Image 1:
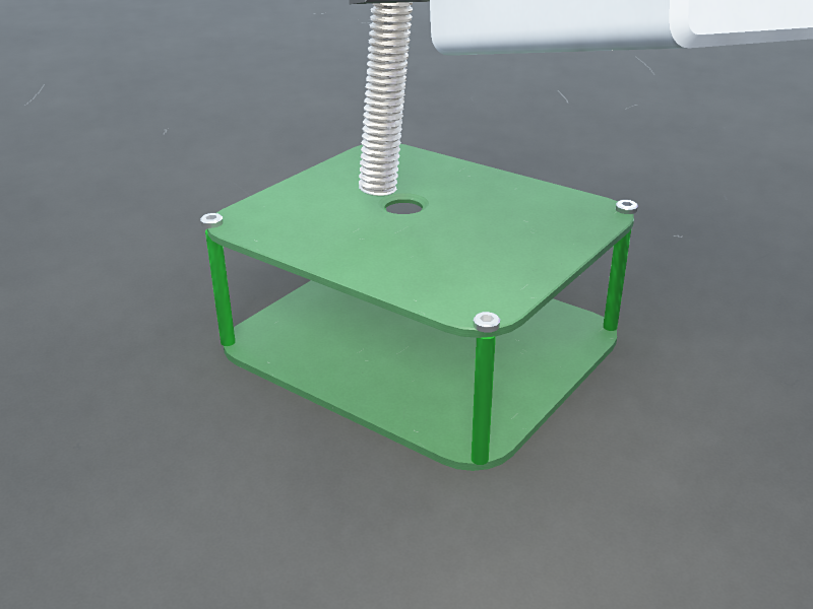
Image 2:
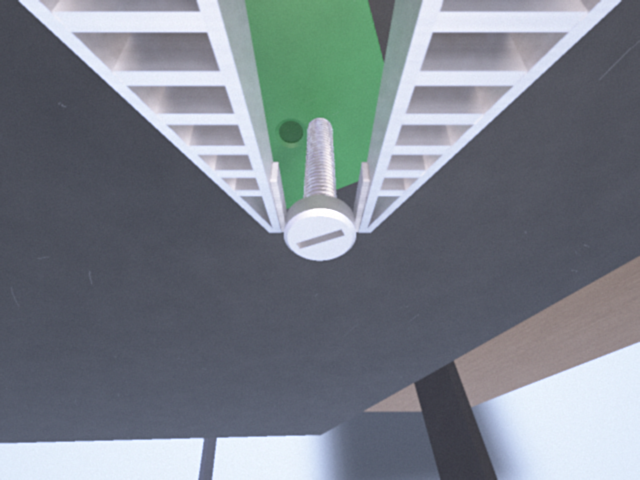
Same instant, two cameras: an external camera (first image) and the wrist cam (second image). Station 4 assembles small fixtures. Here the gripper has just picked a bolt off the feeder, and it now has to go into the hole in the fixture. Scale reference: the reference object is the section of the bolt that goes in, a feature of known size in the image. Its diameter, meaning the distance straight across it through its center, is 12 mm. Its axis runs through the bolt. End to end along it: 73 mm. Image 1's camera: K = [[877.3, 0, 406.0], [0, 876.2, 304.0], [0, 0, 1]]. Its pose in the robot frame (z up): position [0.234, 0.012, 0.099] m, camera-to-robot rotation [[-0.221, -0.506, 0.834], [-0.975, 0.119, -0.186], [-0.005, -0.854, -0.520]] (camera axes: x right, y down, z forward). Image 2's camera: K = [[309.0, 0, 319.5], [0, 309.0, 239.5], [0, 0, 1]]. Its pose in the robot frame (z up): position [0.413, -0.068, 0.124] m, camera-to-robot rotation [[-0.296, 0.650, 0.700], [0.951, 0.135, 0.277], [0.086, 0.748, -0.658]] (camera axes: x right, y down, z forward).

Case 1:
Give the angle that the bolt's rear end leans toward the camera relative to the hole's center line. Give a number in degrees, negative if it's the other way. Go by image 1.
0

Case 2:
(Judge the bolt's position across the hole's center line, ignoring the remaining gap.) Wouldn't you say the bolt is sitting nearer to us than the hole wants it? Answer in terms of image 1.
Yes

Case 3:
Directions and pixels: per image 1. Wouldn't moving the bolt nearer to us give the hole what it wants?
No

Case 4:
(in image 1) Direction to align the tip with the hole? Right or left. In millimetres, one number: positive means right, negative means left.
8

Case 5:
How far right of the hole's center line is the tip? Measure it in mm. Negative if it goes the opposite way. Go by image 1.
-8

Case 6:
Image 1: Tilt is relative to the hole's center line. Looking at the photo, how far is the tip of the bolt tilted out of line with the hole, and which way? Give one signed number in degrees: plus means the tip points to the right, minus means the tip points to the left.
-5°

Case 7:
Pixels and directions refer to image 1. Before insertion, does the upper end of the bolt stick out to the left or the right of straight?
right
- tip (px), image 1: (377,189)
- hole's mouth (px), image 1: (403,203)
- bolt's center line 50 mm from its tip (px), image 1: (390,25)
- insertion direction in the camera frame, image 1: [0.01, 0.85, 0.52]
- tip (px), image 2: (320,129)
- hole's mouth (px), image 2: (291,133)
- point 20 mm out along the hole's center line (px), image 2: (292,155)
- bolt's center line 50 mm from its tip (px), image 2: (320,194)
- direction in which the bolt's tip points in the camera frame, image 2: [0.00, -0.72, 0.69]
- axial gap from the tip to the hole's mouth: 11 mm
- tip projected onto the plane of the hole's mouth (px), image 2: (318,117)
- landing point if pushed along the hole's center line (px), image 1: (378,222)
